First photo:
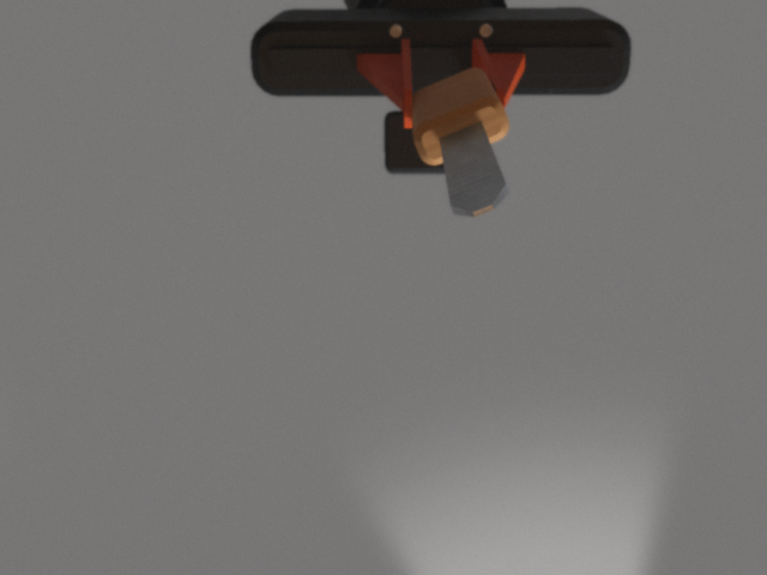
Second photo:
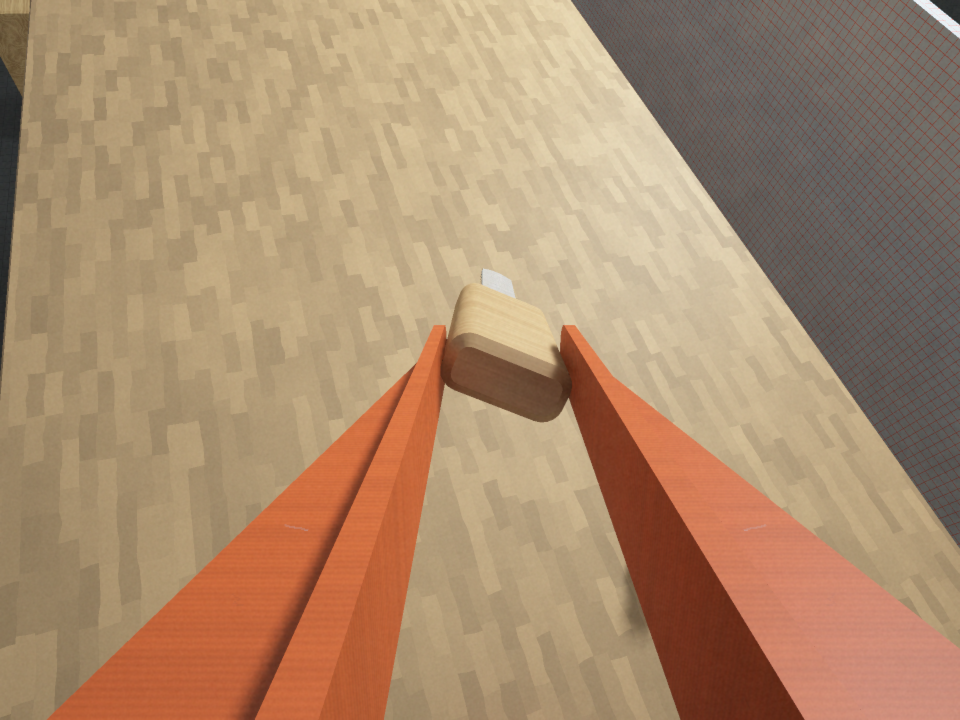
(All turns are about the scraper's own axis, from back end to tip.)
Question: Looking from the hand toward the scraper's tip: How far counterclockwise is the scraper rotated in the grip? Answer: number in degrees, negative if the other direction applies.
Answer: -22
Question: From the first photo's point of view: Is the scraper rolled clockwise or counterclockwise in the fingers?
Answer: counterclockwise
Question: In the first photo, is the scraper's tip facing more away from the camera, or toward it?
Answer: toward
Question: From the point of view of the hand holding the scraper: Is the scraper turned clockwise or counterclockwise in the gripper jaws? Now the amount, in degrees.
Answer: 22° clockwise
